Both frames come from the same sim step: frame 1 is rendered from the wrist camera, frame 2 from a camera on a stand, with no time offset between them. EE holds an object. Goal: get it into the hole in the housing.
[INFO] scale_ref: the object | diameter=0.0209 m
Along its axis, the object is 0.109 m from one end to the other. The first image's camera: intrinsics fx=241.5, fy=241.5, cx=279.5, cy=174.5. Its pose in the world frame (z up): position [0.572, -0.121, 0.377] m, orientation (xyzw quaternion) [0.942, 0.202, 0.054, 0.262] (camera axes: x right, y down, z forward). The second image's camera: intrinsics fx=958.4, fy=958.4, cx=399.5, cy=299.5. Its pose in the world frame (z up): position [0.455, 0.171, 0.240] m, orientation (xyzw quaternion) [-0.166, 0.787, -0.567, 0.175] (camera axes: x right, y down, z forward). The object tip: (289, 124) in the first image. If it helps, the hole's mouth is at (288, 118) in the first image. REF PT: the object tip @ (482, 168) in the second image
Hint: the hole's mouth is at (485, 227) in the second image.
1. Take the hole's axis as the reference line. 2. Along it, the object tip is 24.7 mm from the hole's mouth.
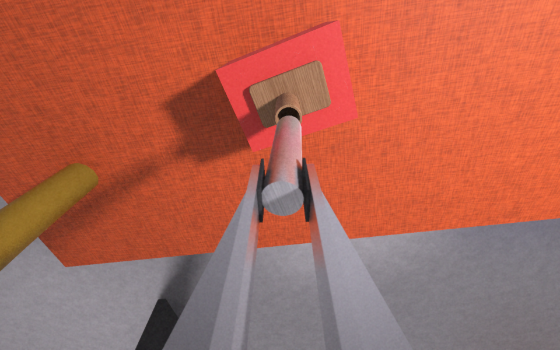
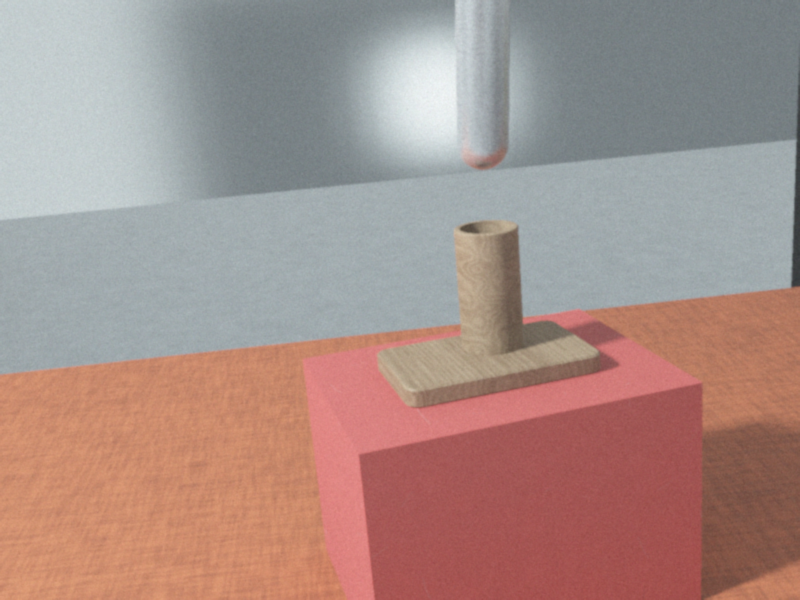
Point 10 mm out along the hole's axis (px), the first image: (288, 122)
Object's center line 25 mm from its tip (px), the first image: (288, 135)
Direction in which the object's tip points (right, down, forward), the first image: [0.06, -0.52, 0.85]
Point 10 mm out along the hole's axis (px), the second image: (484, 203)
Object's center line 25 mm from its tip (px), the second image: (482, 105)
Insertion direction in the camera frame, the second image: [0.09, 0.95, 0.30]
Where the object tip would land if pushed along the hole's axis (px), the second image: (486, 228)
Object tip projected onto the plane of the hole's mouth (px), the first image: (288, 115)
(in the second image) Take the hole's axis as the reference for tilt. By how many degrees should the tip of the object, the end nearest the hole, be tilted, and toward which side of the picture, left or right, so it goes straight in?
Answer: 3° to the right
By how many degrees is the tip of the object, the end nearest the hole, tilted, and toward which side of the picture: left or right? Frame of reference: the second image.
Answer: 3° to the left
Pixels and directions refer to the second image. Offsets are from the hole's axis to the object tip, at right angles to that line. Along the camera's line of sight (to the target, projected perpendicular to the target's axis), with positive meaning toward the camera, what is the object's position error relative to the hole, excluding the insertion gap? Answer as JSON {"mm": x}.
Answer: {"mm": 3}
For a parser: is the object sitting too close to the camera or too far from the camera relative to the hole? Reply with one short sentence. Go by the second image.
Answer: It is too close to the camera.
